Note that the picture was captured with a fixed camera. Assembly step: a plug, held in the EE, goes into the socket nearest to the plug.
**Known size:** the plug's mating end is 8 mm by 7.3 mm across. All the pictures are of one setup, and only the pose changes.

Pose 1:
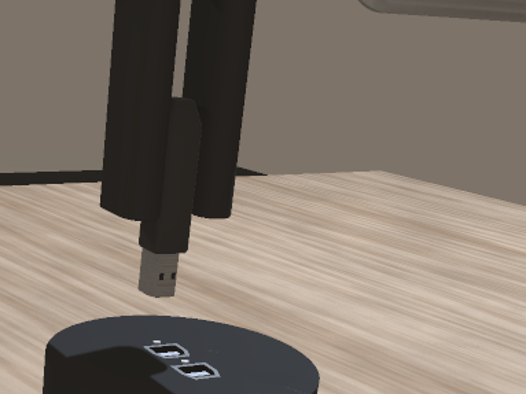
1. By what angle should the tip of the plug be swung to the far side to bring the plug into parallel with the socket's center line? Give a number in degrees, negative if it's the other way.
0
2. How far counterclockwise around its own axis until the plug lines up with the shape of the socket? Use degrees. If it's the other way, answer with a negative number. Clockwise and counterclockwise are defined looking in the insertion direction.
-1
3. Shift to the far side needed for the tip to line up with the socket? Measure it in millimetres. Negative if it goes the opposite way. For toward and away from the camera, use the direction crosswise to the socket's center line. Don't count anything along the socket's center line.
+1.8

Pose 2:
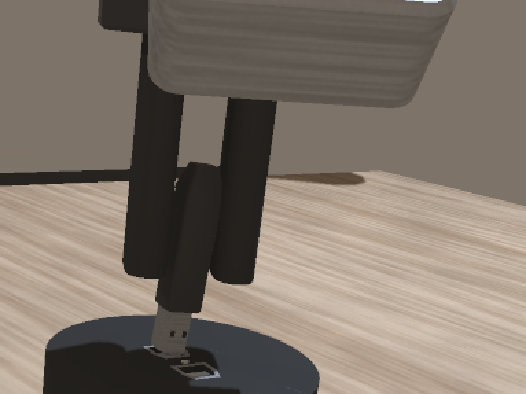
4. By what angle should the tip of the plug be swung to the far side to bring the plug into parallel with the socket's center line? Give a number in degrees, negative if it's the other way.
+2
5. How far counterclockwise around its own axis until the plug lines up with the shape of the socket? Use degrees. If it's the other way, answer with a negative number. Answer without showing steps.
+7
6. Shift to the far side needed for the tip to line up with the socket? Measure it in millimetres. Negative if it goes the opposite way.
0.0
